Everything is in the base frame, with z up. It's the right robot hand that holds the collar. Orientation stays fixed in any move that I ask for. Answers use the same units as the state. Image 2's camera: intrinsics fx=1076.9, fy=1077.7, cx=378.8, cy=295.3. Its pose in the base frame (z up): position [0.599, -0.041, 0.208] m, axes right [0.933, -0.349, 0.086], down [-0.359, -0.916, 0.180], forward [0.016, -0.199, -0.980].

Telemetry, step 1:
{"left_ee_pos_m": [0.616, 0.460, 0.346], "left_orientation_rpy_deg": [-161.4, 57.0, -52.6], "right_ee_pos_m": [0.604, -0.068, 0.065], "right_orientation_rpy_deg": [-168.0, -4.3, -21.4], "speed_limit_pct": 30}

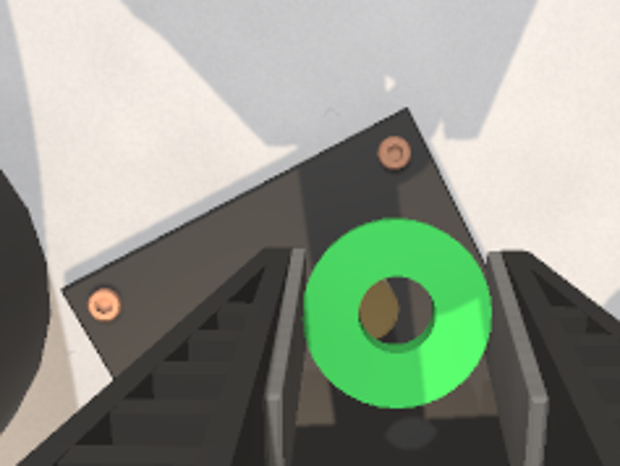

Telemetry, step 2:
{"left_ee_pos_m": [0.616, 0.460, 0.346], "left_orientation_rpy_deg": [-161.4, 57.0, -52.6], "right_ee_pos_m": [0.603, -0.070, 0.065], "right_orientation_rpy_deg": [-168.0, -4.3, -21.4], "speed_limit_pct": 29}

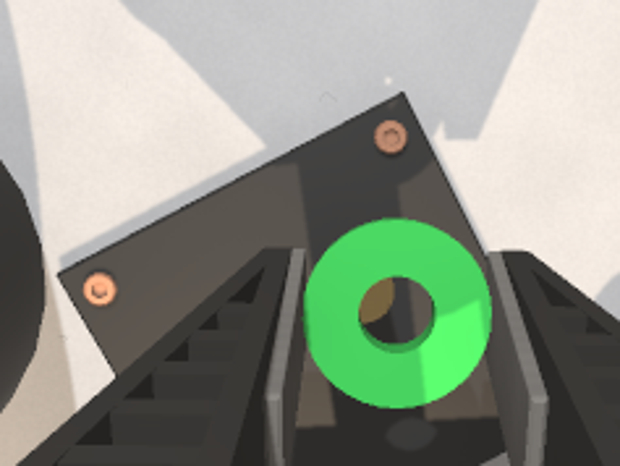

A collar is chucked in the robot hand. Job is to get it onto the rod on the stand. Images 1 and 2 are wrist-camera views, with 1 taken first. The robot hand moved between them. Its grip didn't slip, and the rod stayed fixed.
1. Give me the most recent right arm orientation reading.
[-168.0, -4.3, -21.4]
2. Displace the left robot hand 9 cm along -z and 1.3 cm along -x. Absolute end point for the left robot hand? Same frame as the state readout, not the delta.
[0.603, 0.460, 0.256]
